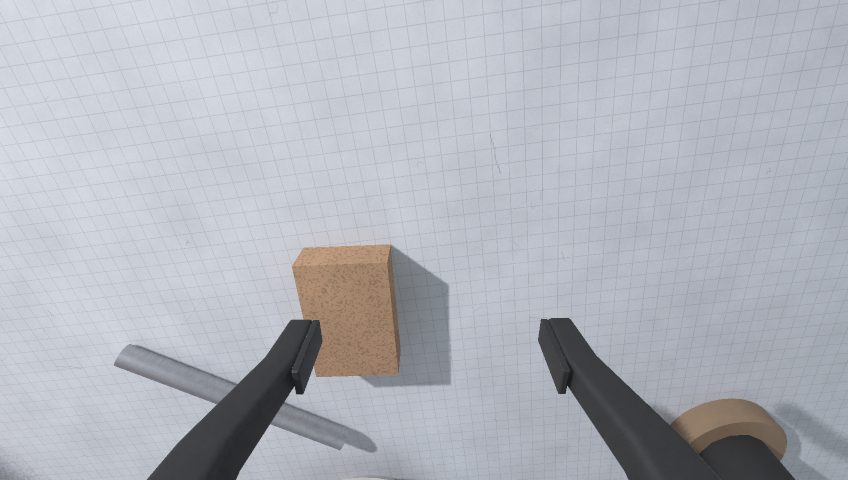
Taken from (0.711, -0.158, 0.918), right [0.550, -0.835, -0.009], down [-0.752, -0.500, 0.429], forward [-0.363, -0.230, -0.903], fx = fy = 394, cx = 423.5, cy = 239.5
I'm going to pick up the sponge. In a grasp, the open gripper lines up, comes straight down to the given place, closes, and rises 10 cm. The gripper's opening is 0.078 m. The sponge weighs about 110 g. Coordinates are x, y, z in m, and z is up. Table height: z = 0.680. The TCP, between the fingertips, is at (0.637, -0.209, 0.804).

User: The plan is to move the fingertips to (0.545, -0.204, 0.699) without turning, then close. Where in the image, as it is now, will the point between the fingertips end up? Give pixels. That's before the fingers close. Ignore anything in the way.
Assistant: (349, 318)

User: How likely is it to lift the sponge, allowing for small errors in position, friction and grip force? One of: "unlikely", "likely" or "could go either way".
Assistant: likely

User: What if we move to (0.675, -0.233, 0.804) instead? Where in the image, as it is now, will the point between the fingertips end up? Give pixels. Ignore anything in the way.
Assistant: (552, 285)

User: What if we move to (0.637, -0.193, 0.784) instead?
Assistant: (396, 279)

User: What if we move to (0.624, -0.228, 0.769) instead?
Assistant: (448, 318)

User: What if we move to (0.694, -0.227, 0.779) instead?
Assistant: (556, 206)
